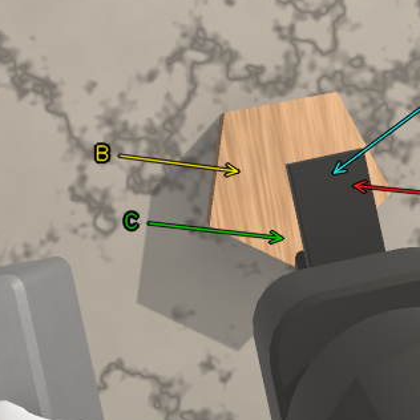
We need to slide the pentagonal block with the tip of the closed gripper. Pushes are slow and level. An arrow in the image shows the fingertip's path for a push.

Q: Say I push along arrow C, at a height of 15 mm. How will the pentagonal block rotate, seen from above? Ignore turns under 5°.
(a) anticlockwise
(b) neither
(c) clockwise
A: a
